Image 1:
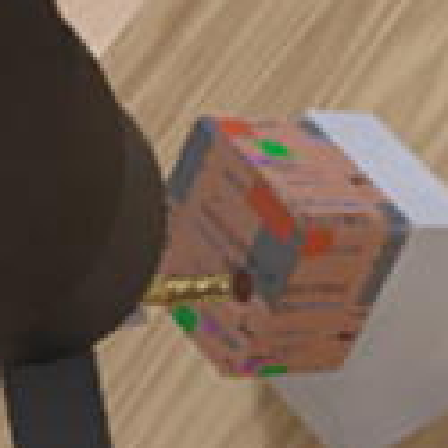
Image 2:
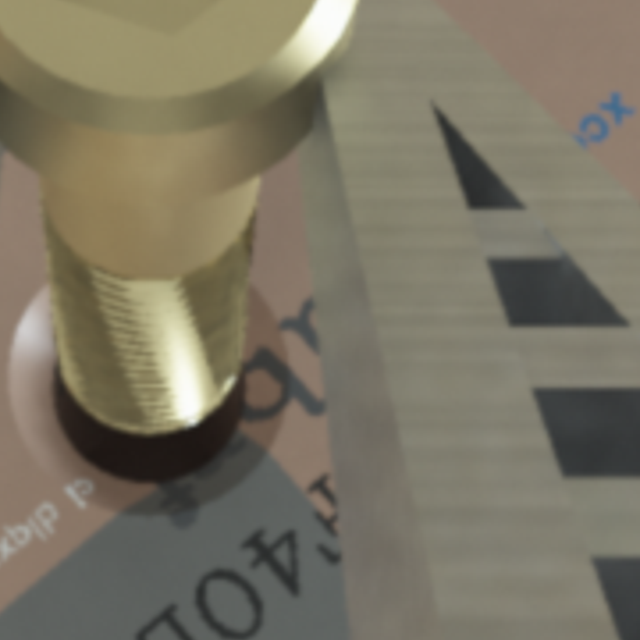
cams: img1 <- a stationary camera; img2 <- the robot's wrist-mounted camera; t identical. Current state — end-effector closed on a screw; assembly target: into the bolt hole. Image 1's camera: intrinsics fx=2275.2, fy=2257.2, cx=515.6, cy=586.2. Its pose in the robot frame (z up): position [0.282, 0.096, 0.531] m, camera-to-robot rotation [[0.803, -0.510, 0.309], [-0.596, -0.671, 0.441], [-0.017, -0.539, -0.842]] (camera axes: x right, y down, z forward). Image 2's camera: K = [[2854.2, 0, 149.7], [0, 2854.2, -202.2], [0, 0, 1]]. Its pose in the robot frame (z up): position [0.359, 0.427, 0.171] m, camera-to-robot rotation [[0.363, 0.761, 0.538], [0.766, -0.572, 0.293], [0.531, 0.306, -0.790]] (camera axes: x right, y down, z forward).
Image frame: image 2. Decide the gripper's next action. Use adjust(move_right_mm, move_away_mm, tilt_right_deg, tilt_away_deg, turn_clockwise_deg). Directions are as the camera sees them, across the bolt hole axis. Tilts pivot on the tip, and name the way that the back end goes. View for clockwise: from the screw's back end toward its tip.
adjust(0.0, 0.0, 0, 0, 0)
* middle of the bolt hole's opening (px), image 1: [236, 288]
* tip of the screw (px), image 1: [222, 288]
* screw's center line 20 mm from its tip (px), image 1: [161, 290]
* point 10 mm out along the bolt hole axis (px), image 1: [206, 289]
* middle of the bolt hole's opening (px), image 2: [149, 375]
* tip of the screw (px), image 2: [148, 343]
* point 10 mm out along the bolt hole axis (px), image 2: [149, 306]
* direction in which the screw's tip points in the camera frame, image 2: [0.00, 0.46, 0.89]
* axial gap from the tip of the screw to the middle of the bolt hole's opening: 4.6 mm
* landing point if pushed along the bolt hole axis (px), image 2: [148, 374]
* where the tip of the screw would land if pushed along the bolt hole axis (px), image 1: [236, 288]
